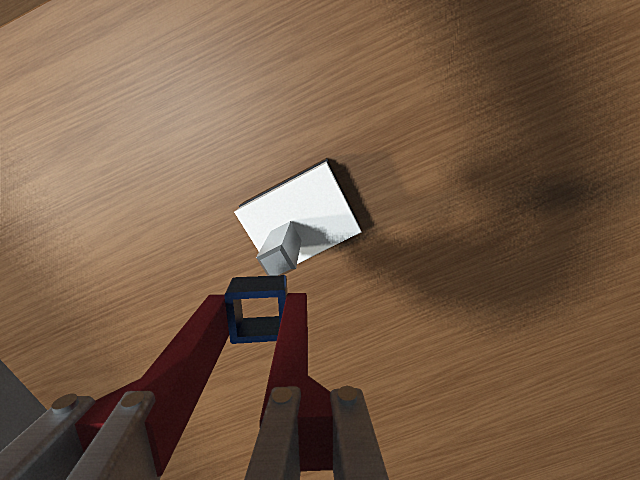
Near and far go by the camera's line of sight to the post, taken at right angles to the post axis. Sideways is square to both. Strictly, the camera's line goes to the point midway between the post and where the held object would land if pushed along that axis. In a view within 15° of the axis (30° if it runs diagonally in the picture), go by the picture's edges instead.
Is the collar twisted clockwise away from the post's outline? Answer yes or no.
Yes
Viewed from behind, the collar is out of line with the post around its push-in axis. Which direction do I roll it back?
Counterclockwise
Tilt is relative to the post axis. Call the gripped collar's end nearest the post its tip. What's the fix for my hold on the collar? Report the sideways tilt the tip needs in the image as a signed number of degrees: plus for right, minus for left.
4°
